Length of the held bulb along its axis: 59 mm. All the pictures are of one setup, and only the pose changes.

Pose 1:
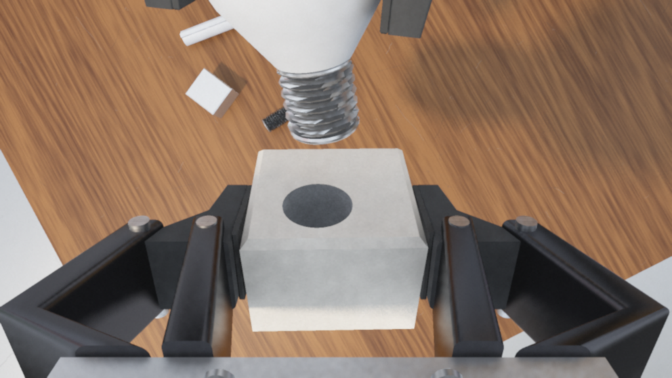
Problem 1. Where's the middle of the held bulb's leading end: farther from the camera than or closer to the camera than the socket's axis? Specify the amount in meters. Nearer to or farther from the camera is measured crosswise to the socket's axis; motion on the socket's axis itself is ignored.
Farther, 0.0066 m

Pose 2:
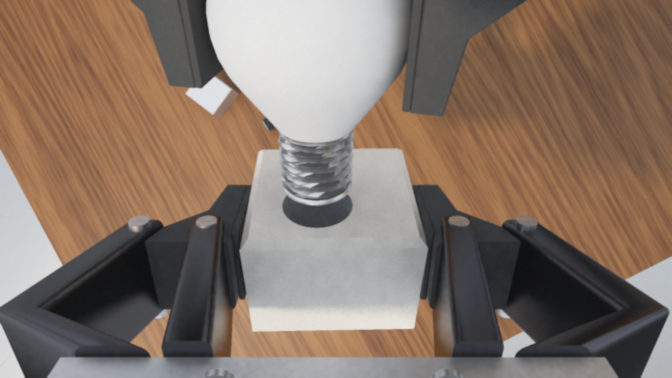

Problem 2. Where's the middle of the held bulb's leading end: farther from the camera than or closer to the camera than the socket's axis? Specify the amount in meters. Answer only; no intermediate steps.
0.0000 m

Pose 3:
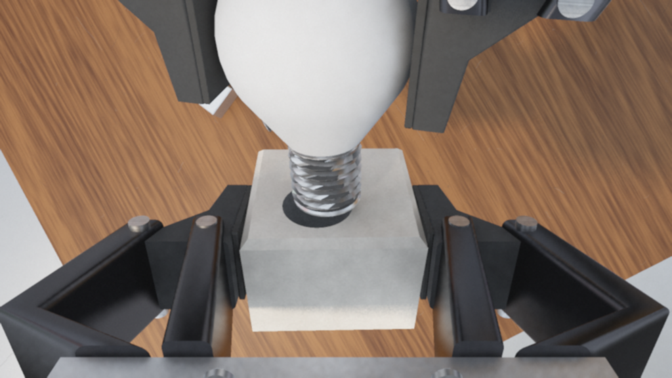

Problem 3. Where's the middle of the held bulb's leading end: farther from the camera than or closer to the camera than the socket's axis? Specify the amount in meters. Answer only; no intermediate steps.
Farther, 0.0002 m

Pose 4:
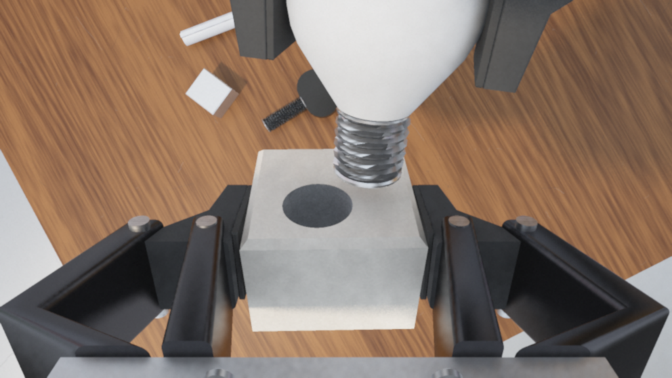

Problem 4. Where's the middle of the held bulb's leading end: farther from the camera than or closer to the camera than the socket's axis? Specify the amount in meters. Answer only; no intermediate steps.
Farther, 0.0028 m

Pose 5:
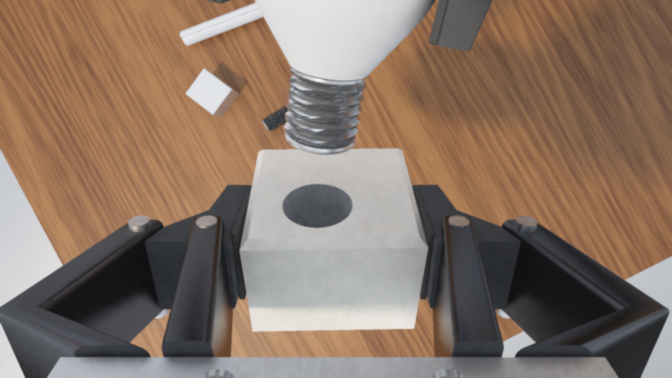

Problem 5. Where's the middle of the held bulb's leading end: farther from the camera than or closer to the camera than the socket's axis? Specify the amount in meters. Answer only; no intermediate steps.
Farther, 0.0029 m
